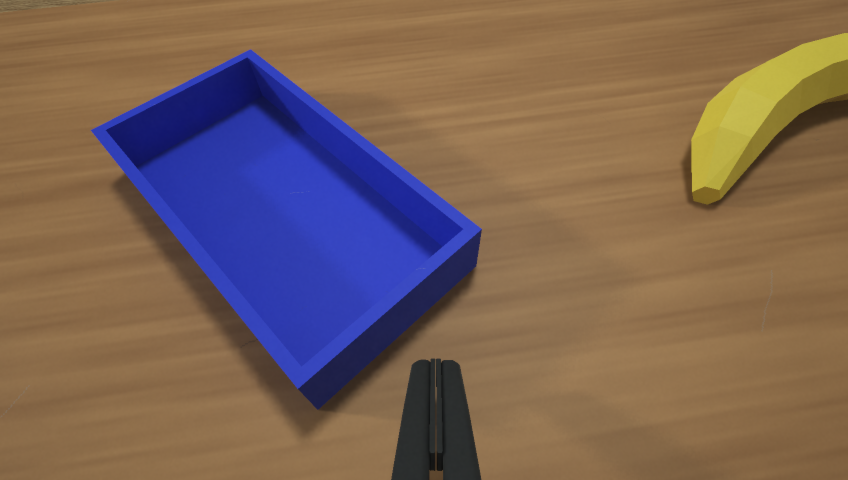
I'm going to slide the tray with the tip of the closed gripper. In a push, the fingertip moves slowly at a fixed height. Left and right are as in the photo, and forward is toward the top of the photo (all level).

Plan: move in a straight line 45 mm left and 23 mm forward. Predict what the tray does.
It slides, and turns clockwise by about 15° (seen from above).

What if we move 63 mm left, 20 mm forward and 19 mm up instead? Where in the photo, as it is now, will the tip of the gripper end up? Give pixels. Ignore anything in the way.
[199, 270]

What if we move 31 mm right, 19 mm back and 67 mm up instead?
[685, 345]

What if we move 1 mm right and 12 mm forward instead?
[439, 325]
